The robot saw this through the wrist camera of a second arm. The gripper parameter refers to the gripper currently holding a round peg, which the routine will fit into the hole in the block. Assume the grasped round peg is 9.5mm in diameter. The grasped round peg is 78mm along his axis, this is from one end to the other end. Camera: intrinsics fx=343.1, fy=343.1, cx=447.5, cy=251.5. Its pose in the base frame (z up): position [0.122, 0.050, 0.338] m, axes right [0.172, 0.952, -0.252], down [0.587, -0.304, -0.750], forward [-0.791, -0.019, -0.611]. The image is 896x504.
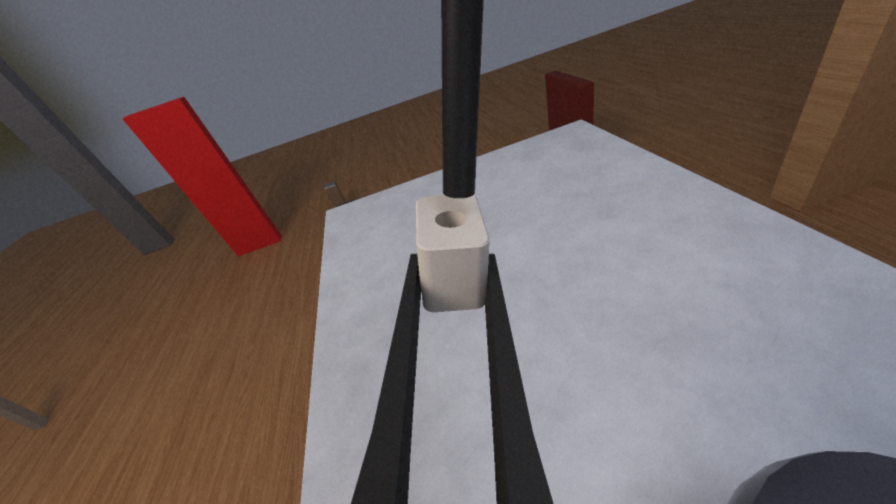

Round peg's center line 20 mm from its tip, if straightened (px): (458, 121)

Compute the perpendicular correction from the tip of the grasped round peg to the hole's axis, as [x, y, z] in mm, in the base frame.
[2.1, -2.8, 0.7]
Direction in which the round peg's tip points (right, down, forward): [0.00, 0.85, 0.53]
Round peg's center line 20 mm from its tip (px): (460, 120)

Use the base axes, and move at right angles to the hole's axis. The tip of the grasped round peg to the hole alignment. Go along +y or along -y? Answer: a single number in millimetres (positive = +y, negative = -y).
-2.8

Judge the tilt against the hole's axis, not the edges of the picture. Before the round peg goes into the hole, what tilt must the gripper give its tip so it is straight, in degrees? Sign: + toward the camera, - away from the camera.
-5.0°

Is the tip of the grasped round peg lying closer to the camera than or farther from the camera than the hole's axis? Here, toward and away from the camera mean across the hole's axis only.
Farther

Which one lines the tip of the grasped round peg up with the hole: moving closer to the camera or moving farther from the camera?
Closer
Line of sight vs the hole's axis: 58.6 deg

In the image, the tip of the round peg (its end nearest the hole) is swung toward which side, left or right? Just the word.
left

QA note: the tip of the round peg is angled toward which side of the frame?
Left
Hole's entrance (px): (450, 219)

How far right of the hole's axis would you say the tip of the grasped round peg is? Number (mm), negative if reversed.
+2.5

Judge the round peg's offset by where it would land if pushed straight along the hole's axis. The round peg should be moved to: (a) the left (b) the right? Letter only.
a
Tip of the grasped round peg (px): (458, 192)
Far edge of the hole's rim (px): (450, 210)

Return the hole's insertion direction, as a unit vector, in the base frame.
[0.00, -0.23, -0.97]
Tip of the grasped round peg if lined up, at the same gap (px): (450, 196)
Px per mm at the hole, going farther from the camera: 1.7
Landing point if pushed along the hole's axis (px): (459, 214)
